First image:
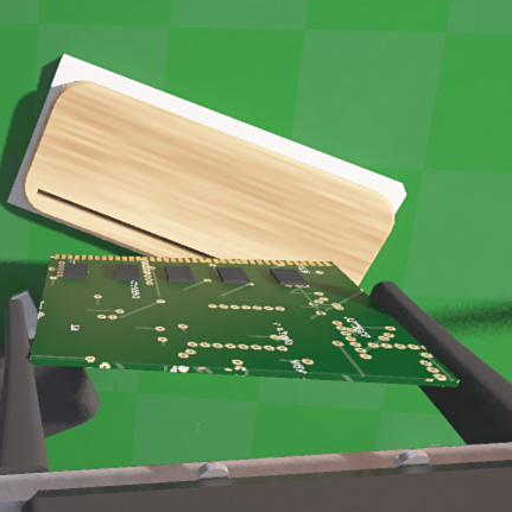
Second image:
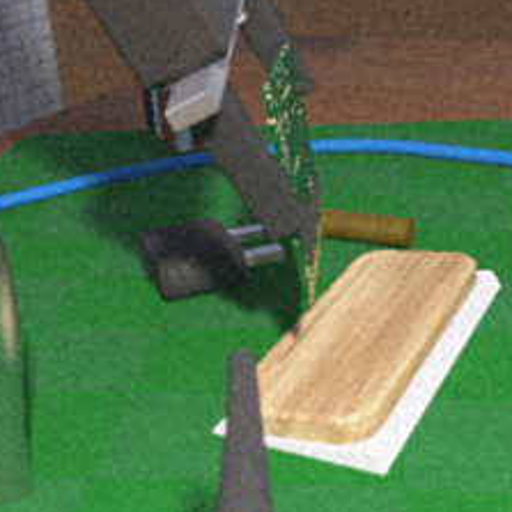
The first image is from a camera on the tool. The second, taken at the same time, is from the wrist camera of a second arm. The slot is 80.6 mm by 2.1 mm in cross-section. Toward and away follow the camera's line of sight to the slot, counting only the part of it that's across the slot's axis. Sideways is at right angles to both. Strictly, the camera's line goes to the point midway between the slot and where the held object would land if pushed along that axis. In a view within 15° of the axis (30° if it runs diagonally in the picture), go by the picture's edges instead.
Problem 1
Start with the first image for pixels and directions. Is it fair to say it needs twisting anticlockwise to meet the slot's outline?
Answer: No
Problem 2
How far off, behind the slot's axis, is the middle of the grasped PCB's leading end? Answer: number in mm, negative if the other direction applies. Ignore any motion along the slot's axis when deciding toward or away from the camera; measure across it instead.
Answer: 5.4
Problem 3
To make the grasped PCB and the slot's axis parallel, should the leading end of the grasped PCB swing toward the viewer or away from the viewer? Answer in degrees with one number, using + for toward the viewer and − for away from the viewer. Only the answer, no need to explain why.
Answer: -1
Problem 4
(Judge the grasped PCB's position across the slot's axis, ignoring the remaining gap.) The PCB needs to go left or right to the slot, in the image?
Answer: Left
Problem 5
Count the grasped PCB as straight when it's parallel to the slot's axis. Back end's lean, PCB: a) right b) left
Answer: b
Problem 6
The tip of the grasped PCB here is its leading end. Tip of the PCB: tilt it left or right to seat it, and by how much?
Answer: Left by 2°
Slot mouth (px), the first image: x=152, y=235
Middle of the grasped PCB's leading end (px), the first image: x=186, y=260
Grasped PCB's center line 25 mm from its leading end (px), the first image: x=200, y=293
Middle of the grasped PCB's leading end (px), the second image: x=316, y=259
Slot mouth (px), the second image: x=331, y=303
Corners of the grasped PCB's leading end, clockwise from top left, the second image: x=320, y=221, x=324, y=220, x=311, y=308, x=306, y=309
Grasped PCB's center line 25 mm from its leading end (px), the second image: x=302, y=186
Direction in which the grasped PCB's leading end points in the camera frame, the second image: [0.20, 0.92, 0.34]
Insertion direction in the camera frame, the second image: [0.17, 0.91, 0.37]
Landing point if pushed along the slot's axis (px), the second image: x=325, y=314
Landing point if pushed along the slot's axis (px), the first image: x=176, y=241
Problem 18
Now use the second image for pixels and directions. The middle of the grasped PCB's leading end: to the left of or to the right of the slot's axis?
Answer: Left
